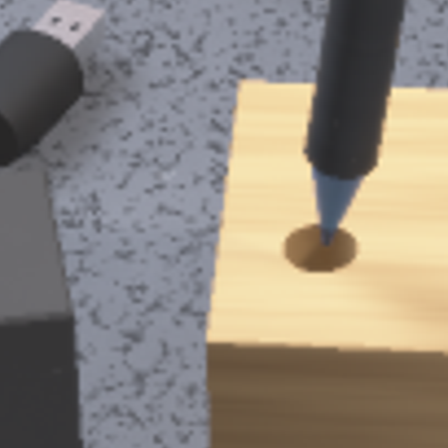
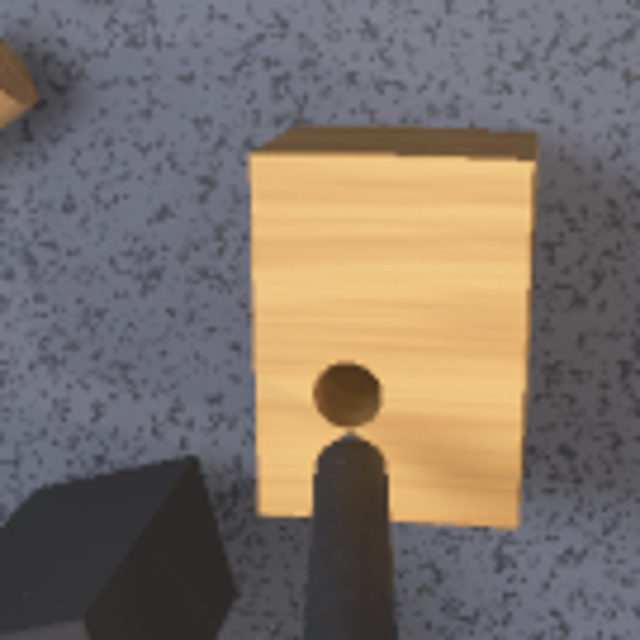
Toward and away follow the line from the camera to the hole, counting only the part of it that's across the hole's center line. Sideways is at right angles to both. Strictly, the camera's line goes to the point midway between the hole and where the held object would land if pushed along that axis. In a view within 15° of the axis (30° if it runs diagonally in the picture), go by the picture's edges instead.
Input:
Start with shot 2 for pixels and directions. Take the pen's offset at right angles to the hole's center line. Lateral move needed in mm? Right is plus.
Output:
-2.8 mm
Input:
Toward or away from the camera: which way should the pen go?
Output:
Toward the camera
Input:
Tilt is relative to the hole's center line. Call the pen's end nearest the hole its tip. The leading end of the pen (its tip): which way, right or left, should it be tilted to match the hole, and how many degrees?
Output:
Right, 7°
